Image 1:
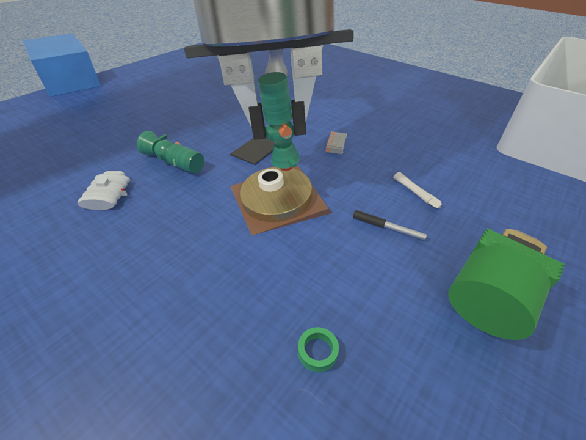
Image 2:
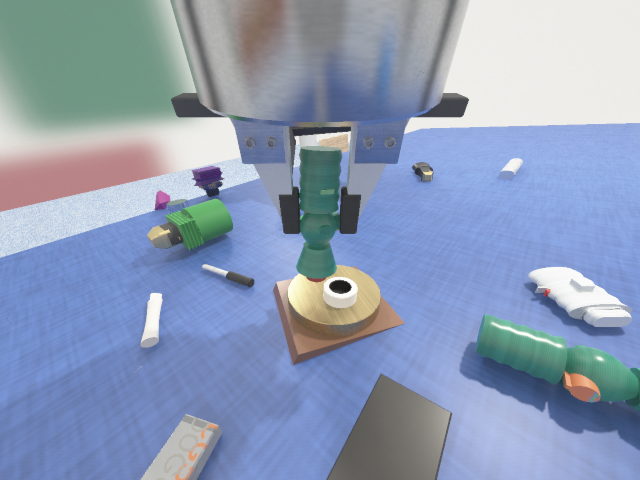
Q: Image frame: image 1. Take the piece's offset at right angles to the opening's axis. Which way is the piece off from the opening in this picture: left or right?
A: right

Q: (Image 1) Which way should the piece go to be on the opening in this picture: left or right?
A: left

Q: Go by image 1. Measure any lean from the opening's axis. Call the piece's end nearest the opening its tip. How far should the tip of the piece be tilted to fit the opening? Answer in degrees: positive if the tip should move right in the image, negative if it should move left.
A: -2°
